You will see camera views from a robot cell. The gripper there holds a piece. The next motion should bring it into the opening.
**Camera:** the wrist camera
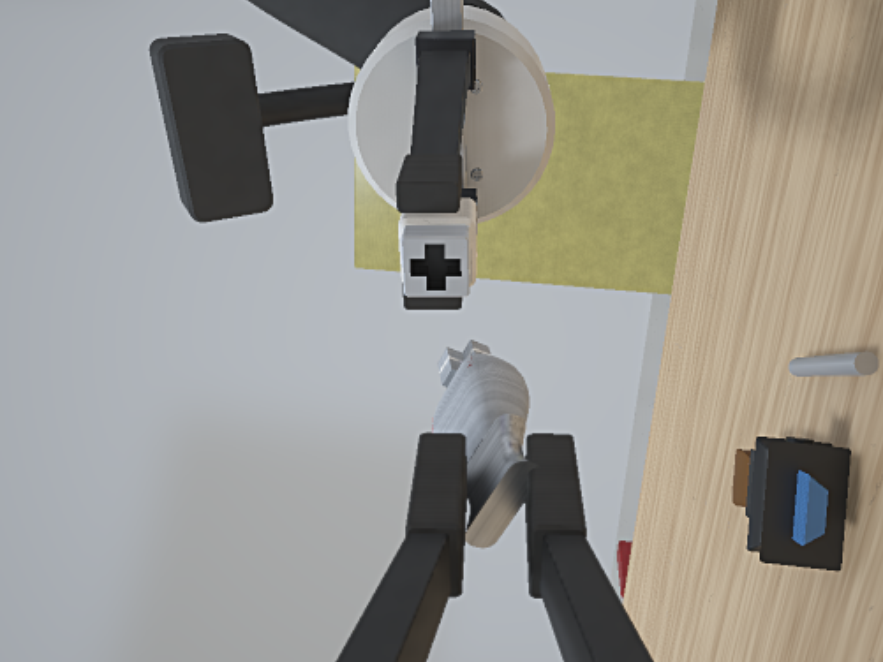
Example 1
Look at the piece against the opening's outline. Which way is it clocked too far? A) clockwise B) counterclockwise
A
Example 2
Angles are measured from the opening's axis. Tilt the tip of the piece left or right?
Right
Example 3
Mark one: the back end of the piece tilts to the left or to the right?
right
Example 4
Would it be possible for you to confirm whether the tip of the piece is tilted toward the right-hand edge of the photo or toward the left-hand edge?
It is tilted toward the left-hand edge.
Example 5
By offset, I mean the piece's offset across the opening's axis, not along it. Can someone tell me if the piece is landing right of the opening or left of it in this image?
It's landing right of it.
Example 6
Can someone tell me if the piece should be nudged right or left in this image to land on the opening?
It should be nudged left.
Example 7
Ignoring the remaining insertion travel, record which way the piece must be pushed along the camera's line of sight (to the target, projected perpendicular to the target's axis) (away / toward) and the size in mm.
Toward, 8.8 mm
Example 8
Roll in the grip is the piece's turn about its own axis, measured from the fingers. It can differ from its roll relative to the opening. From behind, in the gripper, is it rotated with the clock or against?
with
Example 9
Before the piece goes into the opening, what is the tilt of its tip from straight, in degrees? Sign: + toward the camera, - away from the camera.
-1.6°
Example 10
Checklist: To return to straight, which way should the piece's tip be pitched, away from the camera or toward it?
The tip should be pitched 1.6° toward the camera.
